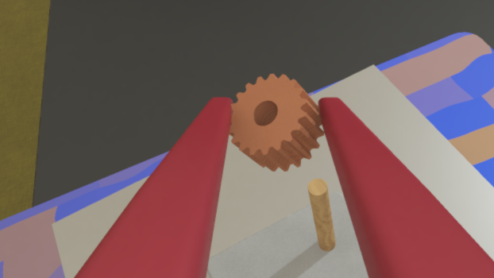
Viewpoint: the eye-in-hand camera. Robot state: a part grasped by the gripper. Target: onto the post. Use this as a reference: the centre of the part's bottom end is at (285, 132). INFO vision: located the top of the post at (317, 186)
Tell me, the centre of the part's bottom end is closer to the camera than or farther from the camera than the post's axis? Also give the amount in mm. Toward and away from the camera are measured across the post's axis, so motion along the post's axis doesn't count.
8.0 mm closer
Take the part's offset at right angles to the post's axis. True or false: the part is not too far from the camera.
True
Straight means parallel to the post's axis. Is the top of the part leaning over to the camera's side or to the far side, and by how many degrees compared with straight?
To the camera's side, 10 degrees.
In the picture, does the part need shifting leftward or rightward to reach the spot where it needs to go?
It needs shifting rightward.
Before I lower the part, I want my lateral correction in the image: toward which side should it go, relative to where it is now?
The right.
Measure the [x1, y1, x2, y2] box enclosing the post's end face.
[307, 178, 327, 195]
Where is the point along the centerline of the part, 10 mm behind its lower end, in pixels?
(268, 116)
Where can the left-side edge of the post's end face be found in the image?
(307, 188)
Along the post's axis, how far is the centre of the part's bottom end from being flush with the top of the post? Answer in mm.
41.1 mm
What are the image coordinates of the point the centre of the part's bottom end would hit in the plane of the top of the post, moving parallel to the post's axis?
(303, 211)
